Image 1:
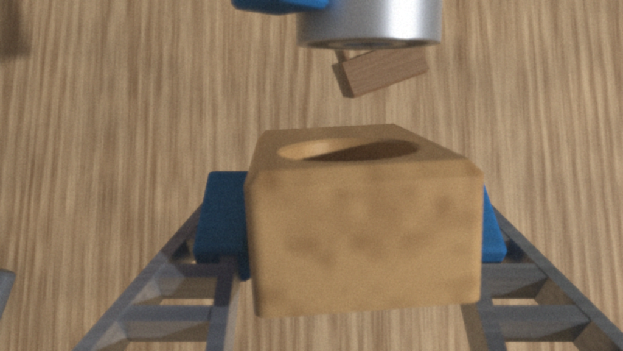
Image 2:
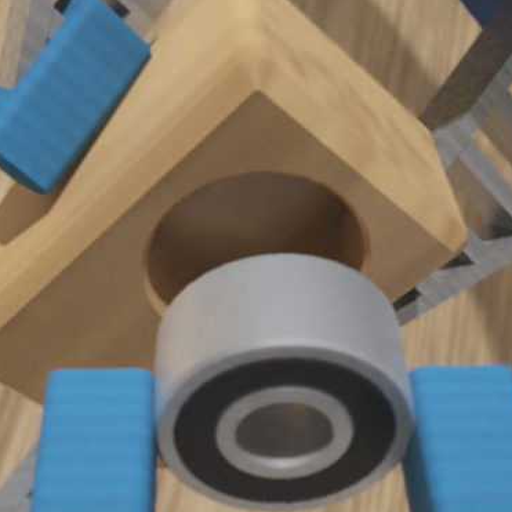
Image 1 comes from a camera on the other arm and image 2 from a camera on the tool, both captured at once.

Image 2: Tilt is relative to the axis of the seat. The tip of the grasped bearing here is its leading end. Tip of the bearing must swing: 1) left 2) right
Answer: 1

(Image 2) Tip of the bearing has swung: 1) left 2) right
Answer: 2

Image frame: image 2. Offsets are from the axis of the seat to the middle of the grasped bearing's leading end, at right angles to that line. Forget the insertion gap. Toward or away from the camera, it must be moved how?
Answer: Away from the camera
